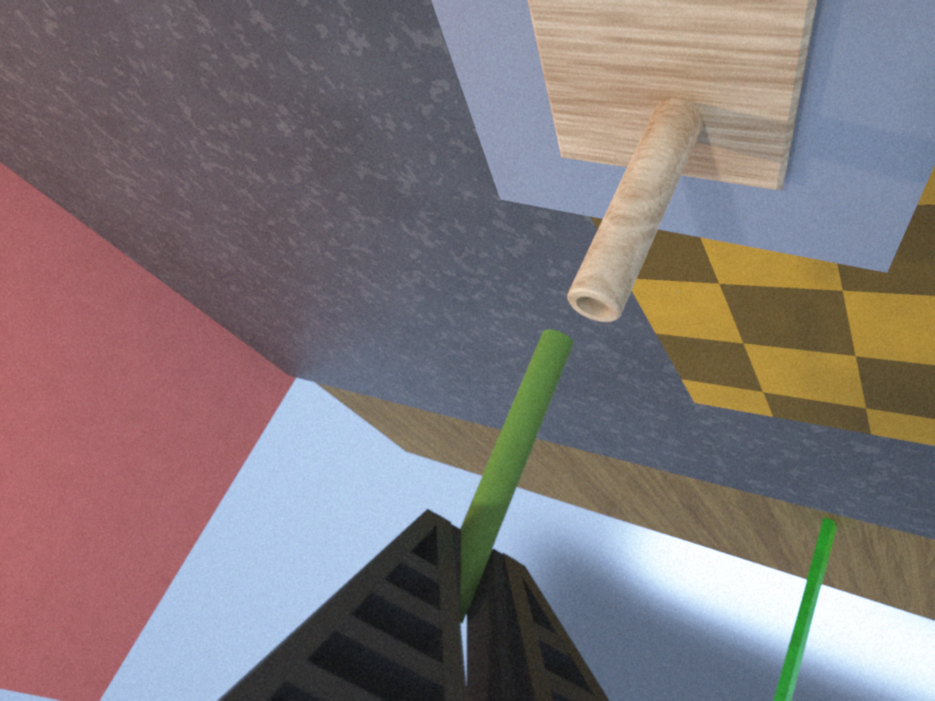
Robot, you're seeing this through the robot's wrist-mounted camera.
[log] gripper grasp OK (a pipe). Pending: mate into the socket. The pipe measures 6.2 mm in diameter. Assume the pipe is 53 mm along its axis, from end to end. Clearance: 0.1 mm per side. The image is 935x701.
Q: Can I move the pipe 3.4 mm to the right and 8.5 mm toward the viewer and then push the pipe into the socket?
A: No. Swing the pipe's rear end 2 deg to the left, pivoting on its tip. Then make that move, and guide it straight in.
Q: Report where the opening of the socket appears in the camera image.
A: [592, 307]
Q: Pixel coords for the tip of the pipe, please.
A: [557, 338]
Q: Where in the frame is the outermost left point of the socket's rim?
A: [576, 299]
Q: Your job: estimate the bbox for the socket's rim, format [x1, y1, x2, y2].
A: [576, 296, 610, 317]
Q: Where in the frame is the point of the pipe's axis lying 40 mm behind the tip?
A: [476, 538]
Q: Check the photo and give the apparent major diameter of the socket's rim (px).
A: 36 px
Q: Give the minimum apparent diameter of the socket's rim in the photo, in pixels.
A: 17 px
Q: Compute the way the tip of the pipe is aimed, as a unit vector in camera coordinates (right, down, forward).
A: [0.39, -0.84, 0.37]
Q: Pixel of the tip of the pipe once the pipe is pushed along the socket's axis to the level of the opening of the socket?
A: [567, 318]
